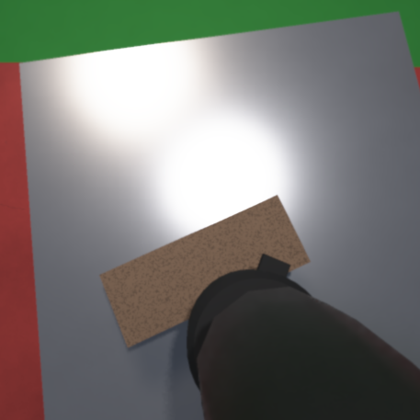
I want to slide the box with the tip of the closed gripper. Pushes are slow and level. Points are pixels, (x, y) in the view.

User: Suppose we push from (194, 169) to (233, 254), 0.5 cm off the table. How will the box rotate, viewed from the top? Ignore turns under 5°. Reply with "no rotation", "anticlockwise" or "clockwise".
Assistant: clockwise

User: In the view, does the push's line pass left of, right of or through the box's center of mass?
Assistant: Right of it

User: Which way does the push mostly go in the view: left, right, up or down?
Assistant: down
